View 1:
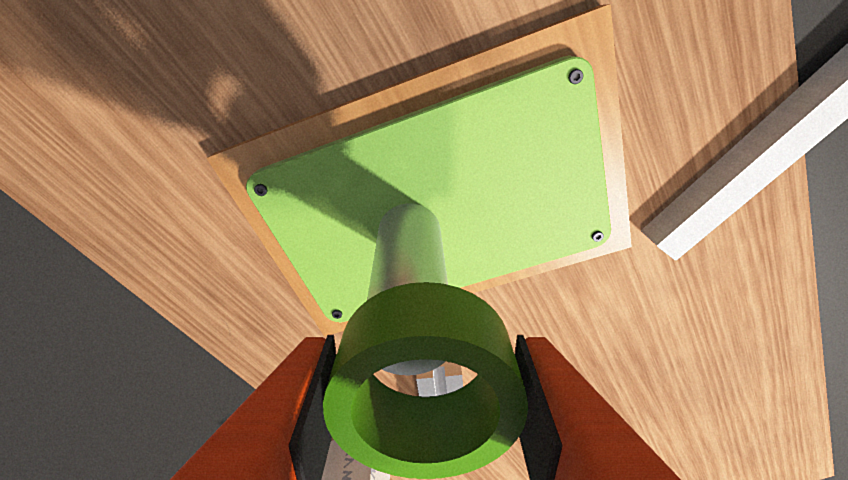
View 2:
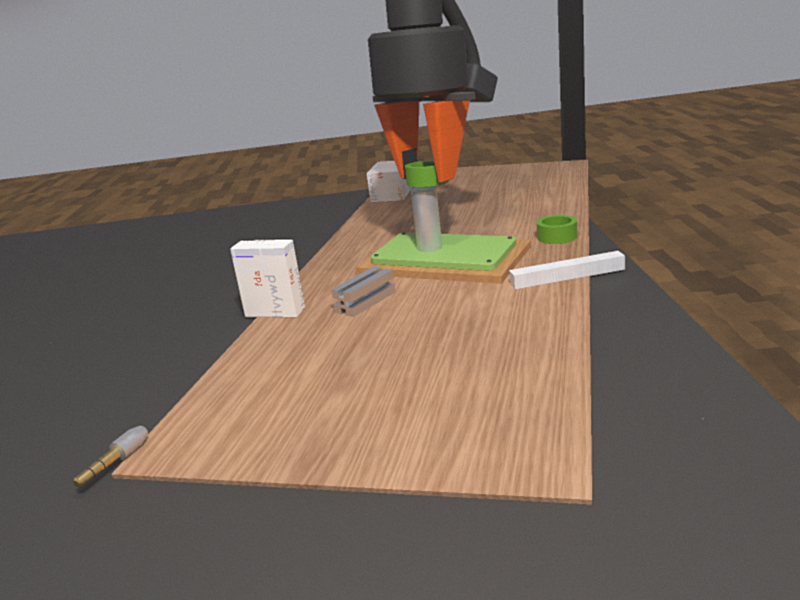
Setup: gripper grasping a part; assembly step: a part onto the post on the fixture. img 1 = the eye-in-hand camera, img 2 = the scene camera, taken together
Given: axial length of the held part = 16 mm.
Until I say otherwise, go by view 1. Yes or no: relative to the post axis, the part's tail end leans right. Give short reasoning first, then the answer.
Leading end at x=425, y=352
10 mm back along its center line: x=425, y=389
If it were straight, that would be at x=427, y=391
The difference has a component of 1.6 px left
At about 5.11 px/mm, that's 1.6 / 5.11 = 0.3 mm
Its tail end leans asin(0.3 / 10) = 2° that way, so its leading end points right
So: No
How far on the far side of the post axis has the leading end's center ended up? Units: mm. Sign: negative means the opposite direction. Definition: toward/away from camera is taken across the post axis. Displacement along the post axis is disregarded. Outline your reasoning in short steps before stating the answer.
View 1: leading end at x=425, y=352, post at x=408, y=342
View 2: leading end at x=427, y=182, post at x=423, y=188
Let g be the gap along the axis, d the offset away from view 1's camera, and s the offset to the right in view 1
s ≈ 3.9 mm
In view 1 it looks 2.1 mm out along the axis: 0.71 g + 0.7 d - 0.02 s = 2.1
In view 2 it looks 4.7 mm out along the axis: 0.97 g - 0.18 d - 0.18 s = 4.7
Solving: g = 5.2 mm, d = -2.1 mm
So: -2.1
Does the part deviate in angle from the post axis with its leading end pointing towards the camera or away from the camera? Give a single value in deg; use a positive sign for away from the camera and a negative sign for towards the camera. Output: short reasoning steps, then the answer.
If it were straight, the part would be seen about 47° from end-on
It's seen about 43° from end-on
Its tail end leans 47 - 43 = 4° towards the camera, so its leading end points away from the camera
So: 4
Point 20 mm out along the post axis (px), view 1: x=407, y=421
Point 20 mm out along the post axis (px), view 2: x=421, y=166
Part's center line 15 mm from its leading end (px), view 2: x=426, y=165
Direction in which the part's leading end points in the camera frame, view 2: [0.09, 0.94, 0.33]
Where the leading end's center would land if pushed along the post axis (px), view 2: x=428, y=188
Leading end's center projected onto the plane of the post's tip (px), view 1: x=424, y=335
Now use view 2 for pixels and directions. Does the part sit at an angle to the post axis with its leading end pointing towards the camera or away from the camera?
Towards
